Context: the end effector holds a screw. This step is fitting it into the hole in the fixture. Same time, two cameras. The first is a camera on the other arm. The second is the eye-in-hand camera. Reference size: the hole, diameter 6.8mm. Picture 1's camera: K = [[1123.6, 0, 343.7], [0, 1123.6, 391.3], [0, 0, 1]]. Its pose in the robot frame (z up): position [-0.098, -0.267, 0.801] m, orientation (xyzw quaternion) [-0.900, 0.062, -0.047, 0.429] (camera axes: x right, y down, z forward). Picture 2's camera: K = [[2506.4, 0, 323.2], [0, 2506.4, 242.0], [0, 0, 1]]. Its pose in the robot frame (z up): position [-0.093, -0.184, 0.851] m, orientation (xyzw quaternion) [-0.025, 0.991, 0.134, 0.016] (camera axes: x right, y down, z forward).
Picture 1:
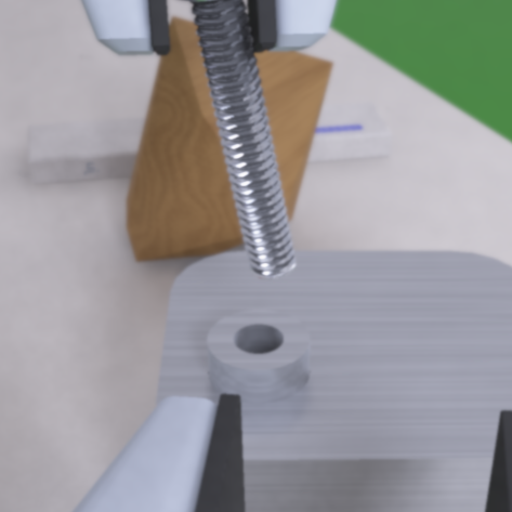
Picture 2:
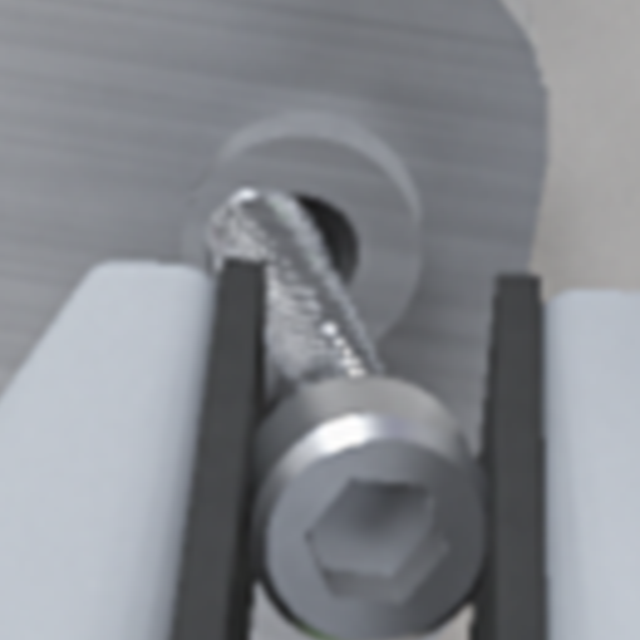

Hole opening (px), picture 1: (258, 338)
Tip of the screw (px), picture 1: (273, 267)
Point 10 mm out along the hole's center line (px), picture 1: (257, 276)
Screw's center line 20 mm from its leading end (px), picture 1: (242, 121)
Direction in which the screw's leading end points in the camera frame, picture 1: [0.13, 0.75, 0.64]
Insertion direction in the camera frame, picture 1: [-0.03, 0.78, 0.63]
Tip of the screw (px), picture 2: (259, 241)
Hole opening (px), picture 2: (301, 251)
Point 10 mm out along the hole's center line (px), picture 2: (292, 301)
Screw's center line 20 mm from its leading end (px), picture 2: (306, 361)
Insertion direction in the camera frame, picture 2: [0.04, -0.27, 0.96]
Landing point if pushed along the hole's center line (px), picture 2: (274, 176)
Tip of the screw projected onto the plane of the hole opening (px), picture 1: (274, 357)
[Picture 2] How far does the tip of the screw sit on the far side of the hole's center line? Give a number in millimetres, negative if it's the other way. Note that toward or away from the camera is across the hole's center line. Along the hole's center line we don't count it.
-4
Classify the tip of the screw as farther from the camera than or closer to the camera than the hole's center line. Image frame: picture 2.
Closer
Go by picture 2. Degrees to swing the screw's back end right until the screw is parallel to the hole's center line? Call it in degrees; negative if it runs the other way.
-9
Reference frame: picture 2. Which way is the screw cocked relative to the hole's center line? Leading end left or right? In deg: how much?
9° left
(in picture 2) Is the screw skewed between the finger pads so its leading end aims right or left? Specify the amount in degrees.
10° left
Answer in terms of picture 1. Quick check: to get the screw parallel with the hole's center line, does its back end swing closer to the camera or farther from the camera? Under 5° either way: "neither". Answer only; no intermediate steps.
neither
